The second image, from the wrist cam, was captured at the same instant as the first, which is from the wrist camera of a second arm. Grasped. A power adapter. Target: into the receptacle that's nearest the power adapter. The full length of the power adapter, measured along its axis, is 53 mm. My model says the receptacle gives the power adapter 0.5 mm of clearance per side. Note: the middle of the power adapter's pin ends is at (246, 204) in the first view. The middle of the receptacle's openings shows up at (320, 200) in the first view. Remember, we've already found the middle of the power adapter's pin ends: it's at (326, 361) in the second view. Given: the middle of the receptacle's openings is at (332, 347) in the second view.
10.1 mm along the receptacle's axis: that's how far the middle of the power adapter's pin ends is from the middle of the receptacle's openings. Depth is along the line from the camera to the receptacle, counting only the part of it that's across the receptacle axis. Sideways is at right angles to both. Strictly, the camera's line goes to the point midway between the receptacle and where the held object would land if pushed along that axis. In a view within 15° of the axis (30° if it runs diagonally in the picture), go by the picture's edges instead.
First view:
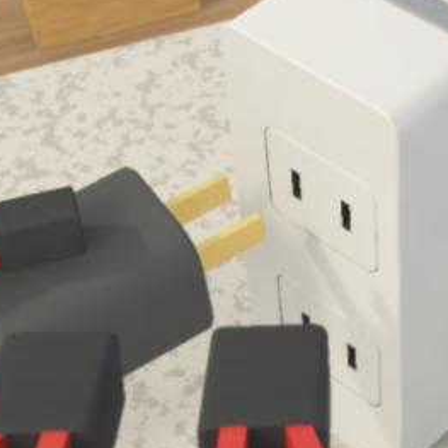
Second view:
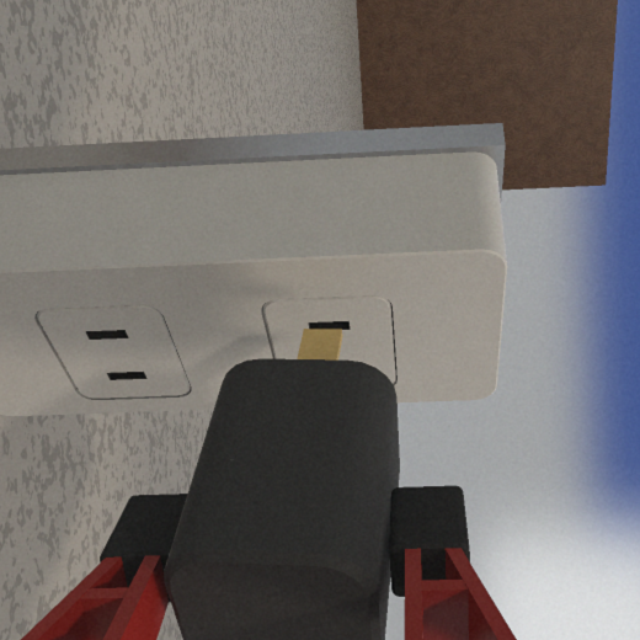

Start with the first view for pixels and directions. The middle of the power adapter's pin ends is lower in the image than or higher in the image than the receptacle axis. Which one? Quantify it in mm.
Higher, 7.8 mm

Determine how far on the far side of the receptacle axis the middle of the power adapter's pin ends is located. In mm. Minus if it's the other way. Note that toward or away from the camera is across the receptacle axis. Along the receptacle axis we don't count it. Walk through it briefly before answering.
The first view: tip at (246, 204), receptacle at (320, 200)
The second view: tip at (326, 361), receptacle at (332, 347)
Let g be the gap along the axis, d the offset away from the first view's camera, and s the offset downward in the first view
s ≈ -7.8 mm
In the first view it looks 11.6 mm out along the axis: 0.86 g + 0.5 d + 0.01 s = 11.6
In the second view it looks -0.9 mm across the axis (right is positive): -0.86 d - 0.51 s = -0.9
Solving: g = 10.3 mm, d = 5.7 mm
Answer: 5.7

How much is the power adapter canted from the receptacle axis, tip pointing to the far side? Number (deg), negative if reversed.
-12

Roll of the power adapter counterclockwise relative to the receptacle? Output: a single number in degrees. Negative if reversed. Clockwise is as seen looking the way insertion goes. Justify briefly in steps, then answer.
Across its tip, its midline runs from (226, 183) to (265, 227)
Matched to the receptacle, that would run from (226, 183) to (265, 227)
So it's rolled about 0°
Answer: 0

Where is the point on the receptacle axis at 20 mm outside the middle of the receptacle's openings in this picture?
(244, 259)

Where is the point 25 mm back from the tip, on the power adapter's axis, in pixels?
(129, 267)

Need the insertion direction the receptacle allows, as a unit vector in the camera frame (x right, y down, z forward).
[0.70, -0.52, 0.49]

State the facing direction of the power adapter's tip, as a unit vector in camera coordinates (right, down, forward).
[0.84, -0.45, 0.30]

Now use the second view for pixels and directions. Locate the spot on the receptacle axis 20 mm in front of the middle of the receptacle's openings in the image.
(330, 441)

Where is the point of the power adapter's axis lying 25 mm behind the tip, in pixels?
(306, 468)

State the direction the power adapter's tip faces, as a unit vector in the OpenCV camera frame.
[0.09, -0.68, 0.73]

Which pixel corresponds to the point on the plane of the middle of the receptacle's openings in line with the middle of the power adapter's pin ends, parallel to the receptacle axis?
(328, 314)

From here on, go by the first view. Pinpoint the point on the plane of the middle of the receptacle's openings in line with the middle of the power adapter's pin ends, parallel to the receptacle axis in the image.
(283, 176)
